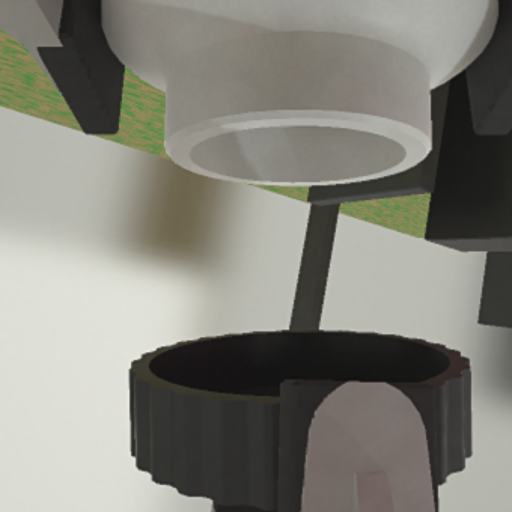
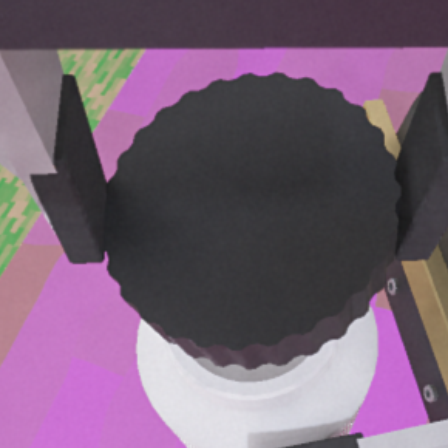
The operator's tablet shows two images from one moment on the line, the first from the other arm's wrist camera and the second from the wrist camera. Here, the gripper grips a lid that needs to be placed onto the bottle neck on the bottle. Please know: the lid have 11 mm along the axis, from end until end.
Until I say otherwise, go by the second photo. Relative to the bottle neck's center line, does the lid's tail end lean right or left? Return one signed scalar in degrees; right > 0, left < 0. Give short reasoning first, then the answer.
Leading end at (255, 236)
10 mm back along its center line: (243, 206)
If it were straight, that would be at (251, 202)
The difference has a component of 8.3 px left
At about 6.56 px/mm, that's 8.3 / 6.56 = 1.3 mm
Its tail end leans asin(1.3 / 10) = 7° that way, so its leading end points right
=> -7

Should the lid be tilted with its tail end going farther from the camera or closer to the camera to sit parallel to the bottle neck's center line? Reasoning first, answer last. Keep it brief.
Leading end at (255, 236)
10 mm back along its center line: (243, 206)
If it were straight, that would be at (251, 202)
The difference has a component of 2.3 px closer to the camera
At about 5.66 px/mm, that's 2.3 / 5.66 = 0.4 mm
Its tail end leans asin(0.4 / 10) = 2° that way, so its leading end points farther from the camera
=> farther

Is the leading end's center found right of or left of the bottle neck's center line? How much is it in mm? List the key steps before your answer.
Leading end at (255, 236), bottle neck at (250, 309)
Gap along the axis ≈ 29.3 mm
Pushed straight on, it lands at (263, 306)
Its miss has a component of 13.4 px right
Scale that way ≈ 4.67 px/mm
Offset = 13.4 / 4.67 = 2.9 mm
=> right, 2.9 mm
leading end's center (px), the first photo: (297, 356)
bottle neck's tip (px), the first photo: (296, 159)
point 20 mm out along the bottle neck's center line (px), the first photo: (296, 291)
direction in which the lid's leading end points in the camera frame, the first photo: [-0.02, -1.00, -0.01]
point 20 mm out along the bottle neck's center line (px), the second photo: (242, 266)
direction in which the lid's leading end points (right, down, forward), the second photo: [0.21, 0.25, 0.95]
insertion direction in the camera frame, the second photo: [0.09, 0.31, 0.95]
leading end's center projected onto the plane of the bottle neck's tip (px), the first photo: (297, 154)

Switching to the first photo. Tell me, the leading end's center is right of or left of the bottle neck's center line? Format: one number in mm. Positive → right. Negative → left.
0.1

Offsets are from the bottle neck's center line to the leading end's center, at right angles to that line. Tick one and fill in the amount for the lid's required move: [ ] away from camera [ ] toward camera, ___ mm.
Away from camera, 2.9 mm
